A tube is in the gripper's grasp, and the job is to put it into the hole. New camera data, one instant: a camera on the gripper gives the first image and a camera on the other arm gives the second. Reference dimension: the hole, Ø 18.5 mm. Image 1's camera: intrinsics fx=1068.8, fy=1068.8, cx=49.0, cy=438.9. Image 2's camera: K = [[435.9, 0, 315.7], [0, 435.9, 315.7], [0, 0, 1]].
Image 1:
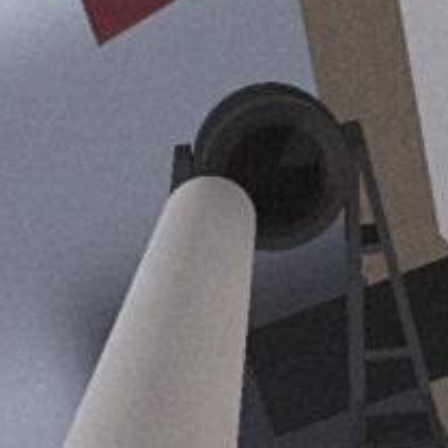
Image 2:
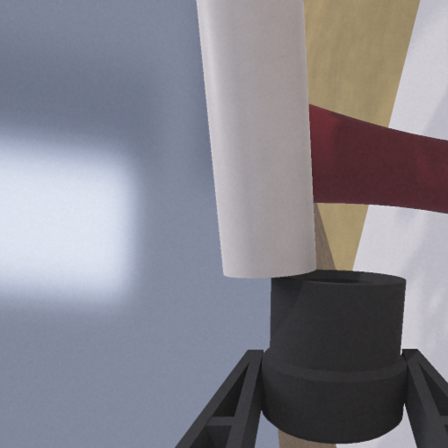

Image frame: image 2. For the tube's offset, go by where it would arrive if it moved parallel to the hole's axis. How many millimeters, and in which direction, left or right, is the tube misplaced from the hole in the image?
13.0 mm, left
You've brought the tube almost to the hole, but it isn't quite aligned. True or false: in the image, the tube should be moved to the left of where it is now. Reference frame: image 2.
False
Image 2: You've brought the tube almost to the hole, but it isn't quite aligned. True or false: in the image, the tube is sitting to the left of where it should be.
True
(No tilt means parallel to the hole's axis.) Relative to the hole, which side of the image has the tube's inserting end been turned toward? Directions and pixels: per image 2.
Right
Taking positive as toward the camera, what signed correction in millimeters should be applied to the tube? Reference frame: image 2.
-5.8 mm
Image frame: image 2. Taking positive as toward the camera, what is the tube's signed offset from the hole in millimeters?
+5.8 mm
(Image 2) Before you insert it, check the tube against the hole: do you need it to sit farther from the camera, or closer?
Farther
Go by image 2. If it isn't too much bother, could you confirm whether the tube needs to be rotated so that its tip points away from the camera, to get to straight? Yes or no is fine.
No
